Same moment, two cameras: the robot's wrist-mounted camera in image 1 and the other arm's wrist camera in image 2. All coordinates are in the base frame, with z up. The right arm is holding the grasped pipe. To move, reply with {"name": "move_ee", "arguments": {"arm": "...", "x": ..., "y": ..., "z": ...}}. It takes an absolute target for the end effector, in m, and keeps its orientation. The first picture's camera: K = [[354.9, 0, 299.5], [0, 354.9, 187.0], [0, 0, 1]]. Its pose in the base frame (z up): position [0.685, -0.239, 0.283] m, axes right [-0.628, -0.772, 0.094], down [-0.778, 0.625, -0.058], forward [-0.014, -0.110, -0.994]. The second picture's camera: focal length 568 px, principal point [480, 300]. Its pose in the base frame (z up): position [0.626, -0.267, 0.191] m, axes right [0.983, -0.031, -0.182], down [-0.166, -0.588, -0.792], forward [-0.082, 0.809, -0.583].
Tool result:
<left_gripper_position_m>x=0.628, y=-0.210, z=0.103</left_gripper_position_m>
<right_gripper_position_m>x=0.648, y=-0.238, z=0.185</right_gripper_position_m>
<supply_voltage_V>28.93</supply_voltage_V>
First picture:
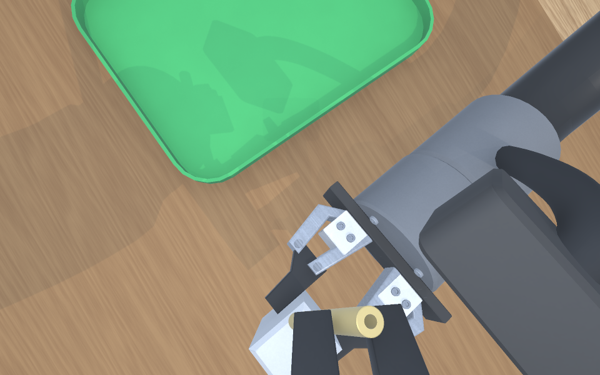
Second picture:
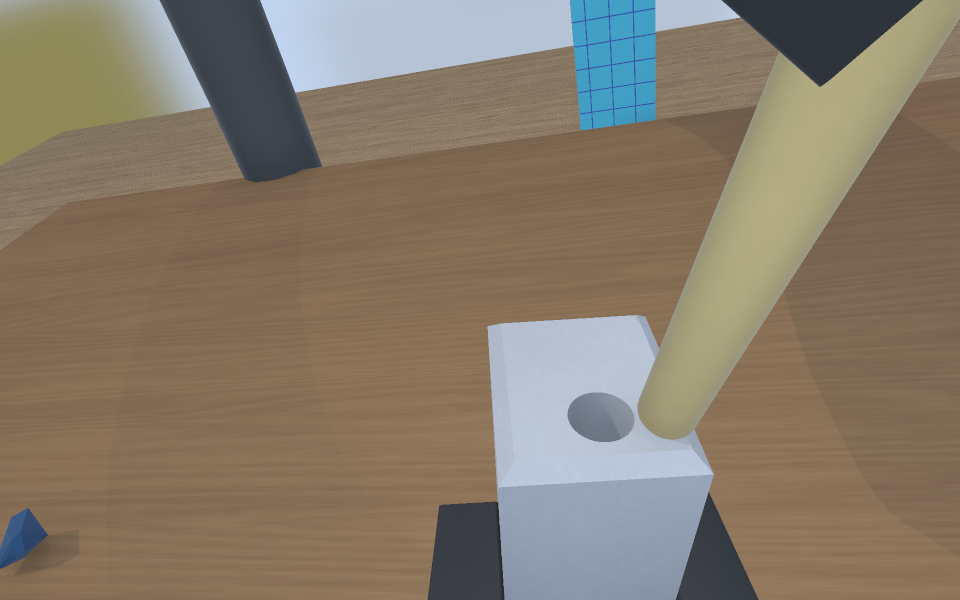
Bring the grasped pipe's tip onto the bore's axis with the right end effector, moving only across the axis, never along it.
{"name": "move_ee", "arguments": {"arm": "right", "x": 0.640, "y": -0.237, "z": 0.186}}
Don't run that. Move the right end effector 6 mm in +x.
{"name": "move_ee", "arguments": {"arm": "right", "x": 0.654, "y": -0.238, "z": 0.185}}
